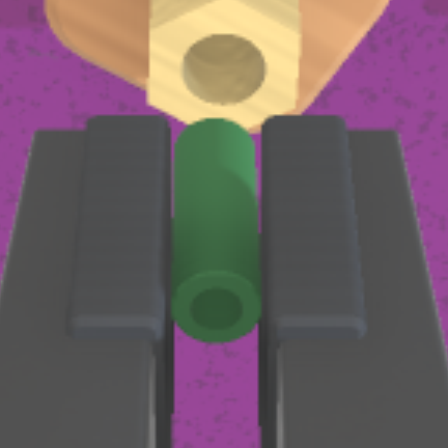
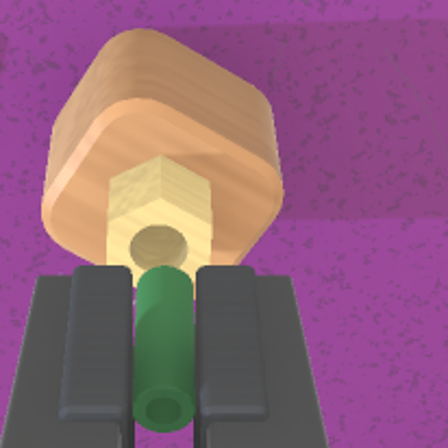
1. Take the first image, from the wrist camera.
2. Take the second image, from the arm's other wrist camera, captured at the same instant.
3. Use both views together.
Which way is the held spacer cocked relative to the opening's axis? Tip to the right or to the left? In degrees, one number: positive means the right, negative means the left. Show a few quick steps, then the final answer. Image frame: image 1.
Tip at [214, 152]
20 mm back along its center line: [216, 296]
If it were straight, that would be at [214, 305]
The difference has a component of 2.3 px to the right
At about 13.31 px/mm, that's 2.3 / 13.31 = 0.2 mm
Its rear end leans asin(0.2 / 20) = 1° that way, so its tip points to the left
Answer: -1
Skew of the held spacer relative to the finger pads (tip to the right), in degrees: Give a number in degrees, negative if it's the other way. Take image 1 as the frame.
0
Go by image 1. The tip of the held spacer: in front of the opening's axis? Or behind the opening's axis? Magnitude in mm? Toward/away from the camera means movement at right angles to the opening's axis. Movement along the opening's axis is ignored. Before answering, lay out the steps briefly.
Image 1: tip at [214, 152], opening at [223, 69]
Image 2: tip at [165, 288], opening at [158, 249]
Let g be the gap along the axis, d the offset away from image 1's camera, and s the offset to the right in image 1
s ≈ -0.8 mm
In image 1 it looks 6.9 mm out along the axis: 0.54 g + 0.84 d = 6.9
In image 2 it looks 4.7 mm out along the axis: 0.55 g - 0.83 d + 0.01 s = 4.7
Solving: g = 10.6 mm, d = 1.4 mm
Answer: 1.4 mm behind
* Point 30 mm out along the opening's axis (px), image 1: [224, 285]
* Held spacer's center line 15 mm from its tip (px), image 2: [164, 370]
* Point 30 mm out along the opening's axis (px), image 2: [157, 401]
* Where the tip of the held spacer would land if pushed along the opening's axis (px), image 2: [165, 240]
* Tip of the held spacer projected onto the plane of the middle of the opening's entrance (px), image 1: [214, 83]
